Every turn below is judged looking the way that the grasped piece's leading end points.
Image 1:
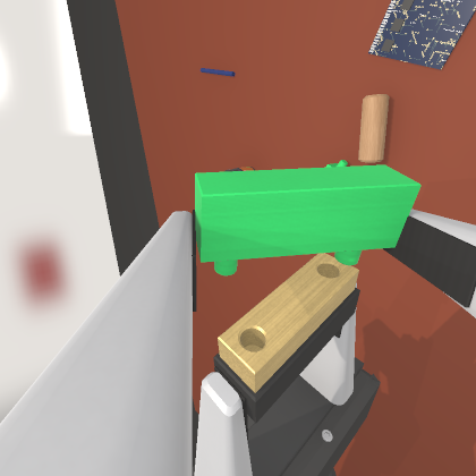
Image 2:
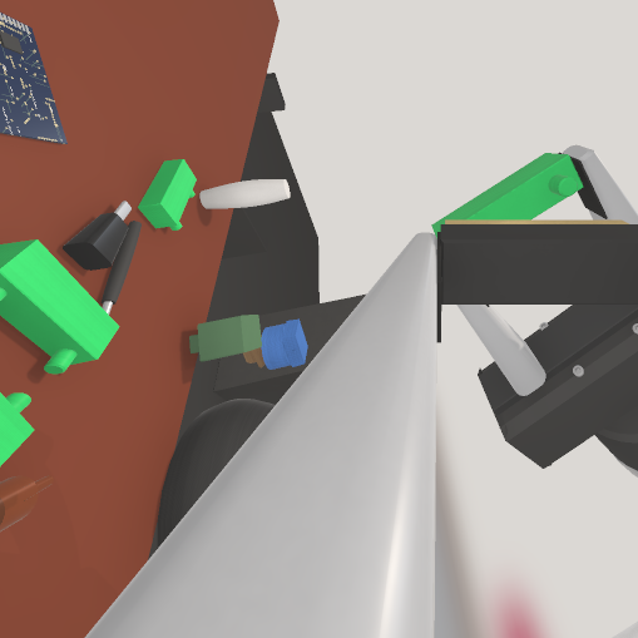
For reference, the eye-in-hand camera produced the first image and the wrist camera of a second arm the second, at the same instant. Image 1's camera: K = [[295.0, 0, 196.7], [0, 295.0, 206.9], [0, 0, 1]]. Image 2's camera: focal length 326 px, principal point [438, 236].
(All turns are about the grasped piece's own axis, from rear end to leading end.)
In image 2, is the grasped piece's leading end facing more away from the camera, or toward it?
toward
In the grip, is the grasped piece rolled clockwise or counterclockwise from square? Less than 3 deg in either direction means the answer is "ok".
counterclockwise
